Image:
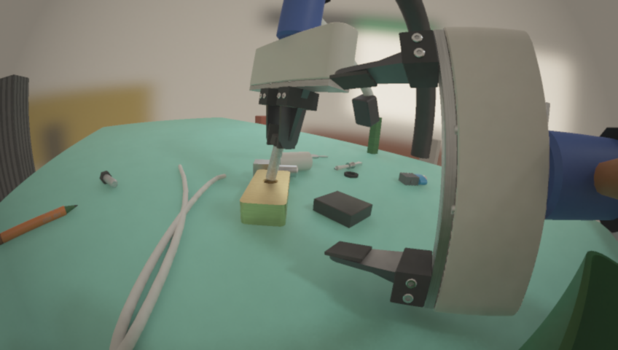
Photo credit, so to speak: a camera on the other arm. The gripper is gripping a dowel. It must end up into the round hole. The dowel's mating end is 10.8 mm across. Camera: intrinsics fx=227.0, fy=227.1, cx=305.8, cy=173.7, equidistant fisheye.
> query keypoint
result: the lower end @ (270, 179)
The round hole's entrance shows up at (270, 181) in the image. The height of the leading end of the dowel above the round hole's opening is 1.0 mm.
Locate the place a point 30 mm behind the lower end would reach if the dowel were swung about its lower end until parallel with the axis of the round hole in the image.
(271, 151)
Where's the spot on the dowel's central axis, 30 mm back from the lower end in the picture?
(277, 152)
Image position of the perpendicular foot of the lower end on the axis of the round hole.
(270, 180)
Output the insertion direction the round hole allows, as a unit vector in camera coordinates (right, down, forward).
[-0.07, 0.95, 0.30]
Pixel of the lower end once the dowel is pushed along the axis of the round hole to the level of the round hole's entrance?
(270, 180)
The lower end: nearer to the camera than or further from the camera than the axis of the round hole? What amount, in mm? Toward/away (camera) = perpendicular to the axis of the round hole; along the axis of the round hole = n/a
Can't tell exactly from this view: probably between 1.0 mm nearer and 13.0 mm further. A closer look or another angle would help.
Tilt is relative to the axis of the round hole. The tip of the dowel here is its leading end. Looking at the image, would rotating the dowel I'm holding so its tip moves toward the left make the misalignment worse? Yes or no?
Yes
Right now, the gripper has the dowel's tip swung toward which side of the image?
Left
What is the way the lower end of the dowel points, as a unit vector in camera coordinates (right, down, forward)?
[-0.28, 0.90, 0.32]
